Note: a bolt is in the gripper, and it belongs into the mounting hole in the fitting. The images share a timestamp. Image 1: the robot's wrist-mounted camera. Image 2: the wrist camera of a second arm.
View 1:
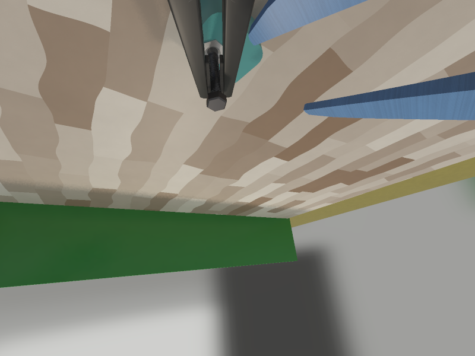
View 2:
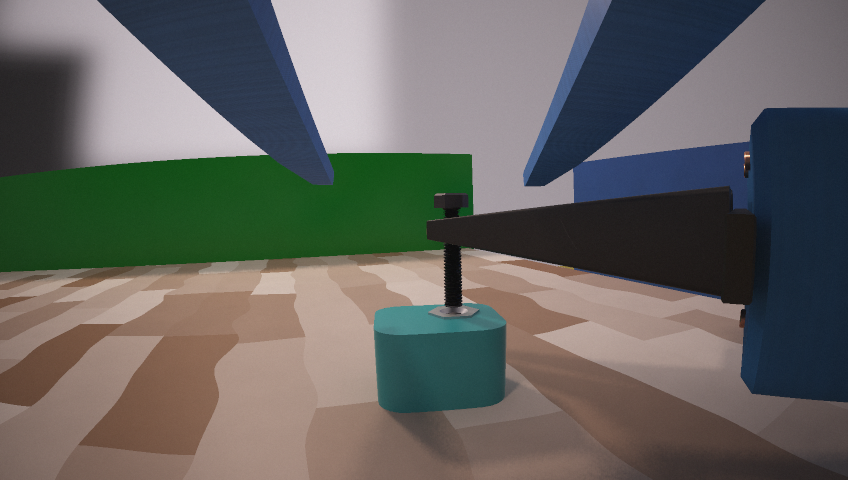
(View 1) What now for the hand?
It's lined up and straight, so slide it straight in.

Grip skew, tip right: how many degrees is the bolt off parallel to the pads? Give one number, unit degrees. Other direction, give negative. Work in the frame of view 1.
0

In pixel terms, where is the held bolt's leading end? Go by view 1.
[213, 56]

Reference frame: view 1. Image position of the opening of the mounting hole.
[212, 53]

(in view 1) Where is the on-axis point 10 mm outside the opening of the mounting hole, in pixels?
[213, 63]

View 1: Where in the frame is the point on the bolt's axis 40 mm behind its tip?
[216, 96]

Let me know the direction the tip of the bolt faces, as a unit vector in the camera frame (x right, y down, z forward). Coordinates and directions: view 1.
[-0.09, -0.92, 0.39]

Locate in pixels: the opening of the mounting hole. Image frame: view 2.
[453, 310]

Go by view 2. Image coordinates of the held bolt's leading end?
[453, 305]

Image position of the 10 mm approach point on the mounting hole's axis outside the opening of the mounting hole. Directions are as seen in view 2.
[453, 287]

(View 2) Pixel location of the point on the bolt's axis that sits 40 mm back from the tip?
[451, 211]

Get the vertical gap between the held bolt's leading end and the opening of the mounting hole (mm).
2.3 mm

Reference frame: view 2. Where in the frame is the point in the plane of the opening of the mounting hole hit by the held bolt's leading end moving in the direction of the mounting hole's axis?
[453, 310]

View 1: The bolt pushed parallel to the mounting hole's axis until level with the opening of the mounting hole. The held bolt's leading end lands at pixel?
[213, 54]
